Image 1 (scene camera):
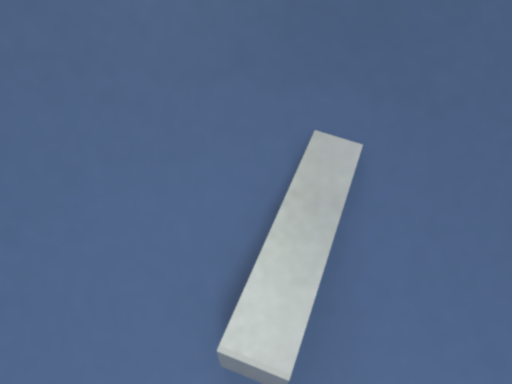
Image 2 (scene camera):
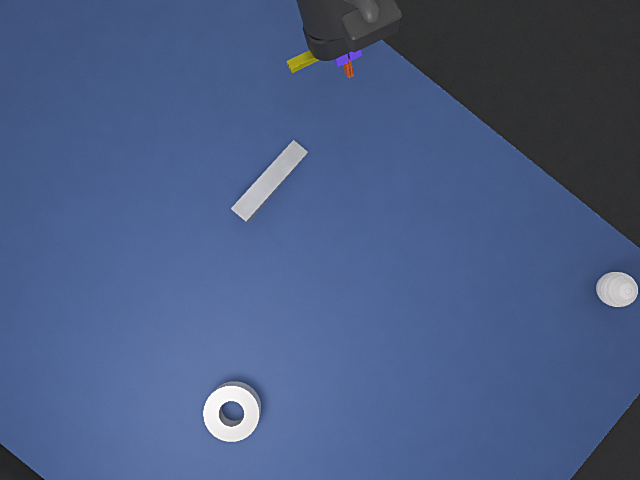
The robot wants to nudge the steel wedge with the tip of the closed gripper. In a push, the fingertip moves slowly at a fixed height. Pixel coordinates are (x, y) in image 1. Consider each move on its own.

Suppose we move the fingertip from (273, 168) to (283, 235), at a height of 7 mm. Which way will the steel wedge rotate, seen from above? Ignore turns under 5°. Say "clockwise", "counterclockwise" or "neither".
clockwise

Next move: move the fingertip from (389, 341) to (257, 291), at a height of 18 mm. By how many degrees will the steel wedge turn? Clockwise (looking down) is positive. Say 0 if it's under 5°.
26

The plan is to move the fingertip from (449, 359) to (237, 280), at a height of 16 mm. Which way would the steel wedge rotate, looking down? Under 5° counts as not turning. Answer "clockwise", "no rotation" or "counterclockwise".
clockwise
